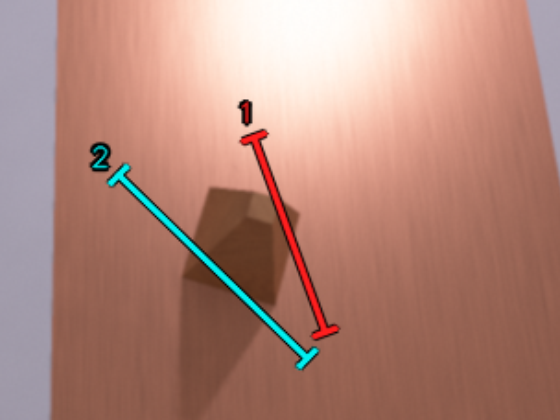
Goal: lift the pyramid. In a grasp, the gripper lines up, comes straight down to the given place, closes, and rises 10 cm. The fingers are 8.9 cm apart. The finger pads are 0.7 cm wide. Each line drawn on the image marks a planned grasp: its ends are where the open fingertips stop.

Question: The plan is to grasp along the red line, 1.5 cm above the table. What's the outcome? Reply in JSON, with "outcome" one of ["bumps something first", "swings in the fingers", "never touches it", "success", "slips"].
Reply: {"outcome": "slips"}
